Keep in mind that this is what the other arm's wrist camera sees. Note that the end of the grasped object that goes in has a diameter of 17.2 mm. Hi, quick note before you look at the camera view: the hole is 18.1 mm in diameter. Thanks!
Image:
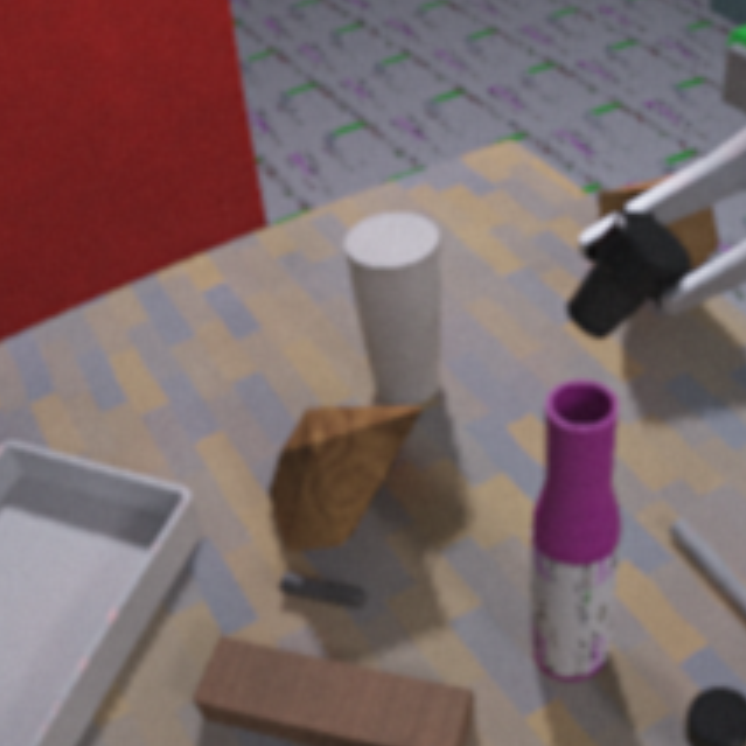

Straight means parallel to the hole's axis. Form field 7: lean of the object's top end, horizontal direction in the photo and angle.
Right, 33°
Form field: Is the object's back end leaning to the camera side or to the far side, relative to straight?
The back end leans 7° to the far side.
